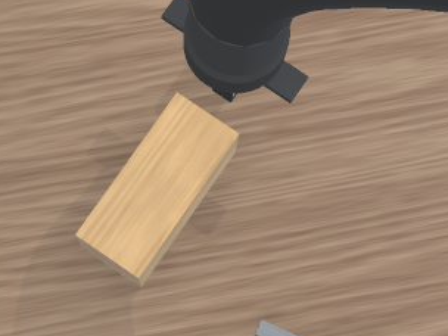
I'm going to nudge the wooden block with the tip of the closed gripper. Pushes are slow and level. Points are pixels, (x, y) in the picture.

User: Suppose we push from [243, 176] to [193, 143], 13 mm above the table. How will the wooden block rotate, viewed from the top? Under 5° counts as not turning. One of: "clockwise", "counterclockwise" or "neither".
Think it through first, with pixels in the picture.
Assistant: In the picture, it goes mostly left.
The center of mass is at [158, 192].
The push's line passes above the center of mass.
Pushing left, above the center of mass, turns it counterclockwise.
Answer: counterclockwise
